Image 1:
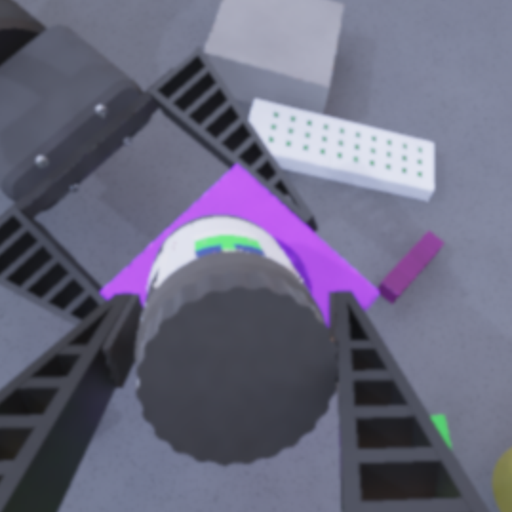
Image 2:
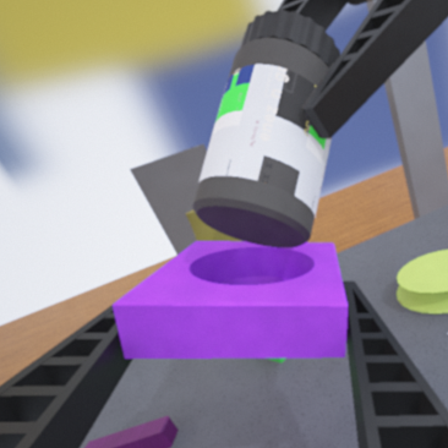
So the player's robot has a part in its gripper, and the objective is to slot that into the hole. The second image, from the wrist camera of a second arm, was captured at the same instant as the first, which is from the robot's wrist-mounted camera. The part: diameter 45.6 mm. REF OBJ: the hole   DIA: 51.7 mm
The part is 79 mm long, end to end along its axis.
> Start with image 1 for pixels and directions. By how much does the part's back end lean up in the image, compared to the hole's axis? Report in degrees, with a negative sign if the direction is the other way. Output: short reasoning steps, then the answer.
Leading end at (221, 276)
50 mm back along its center line: (232, 330)
If it were straight, that would be at (181, 232)
The difference has a component of 90.2 px down in the image
At about 3.72 px/mm, that's 90.2 / 3.72 = 24.2 mm
Its back end leans asin(24.2 / 50) = 29° that way, so its leading end points up in the image
So: -29
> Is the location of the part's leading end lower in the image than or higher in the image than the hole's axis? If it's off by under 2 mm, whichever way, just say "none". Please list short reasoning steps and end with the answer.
Leading end at (221, 276), hole at (244, 295)
Gap along the axis ≈ 15.8 mm
Pushed straight in, it lands at (229, 286)
Its miss has a component of 9.3 px up in the image
Scale that way ≈ 2.56 px/mm
Offset = 9.3 / 2.56 = 3.6 mm
So: higher
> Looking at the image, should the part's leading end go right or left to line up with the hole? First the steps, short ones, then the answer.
Leading end at (221, 276), hole at (244, 295)
Gap along the axis ≈ 15.8 mm
Pushed straight in, it lands at (229, 286)
Its miss has a component of 15.6 px left
Scale that way ≈ 2.64 px/mm
Offset = 15.6 / 2.64 = 5.9 mm
So: right
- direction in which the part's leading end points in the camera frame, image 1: [-0.31, -0.32, 0.90]
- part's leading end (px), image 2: (252, 229)
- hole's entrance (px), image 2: (254, 263)
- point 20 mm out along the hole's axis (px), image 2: (251, 215)
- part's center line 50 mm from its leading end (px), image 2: (279, 117)
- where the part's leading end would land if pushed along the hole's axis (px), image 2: (254, 268)
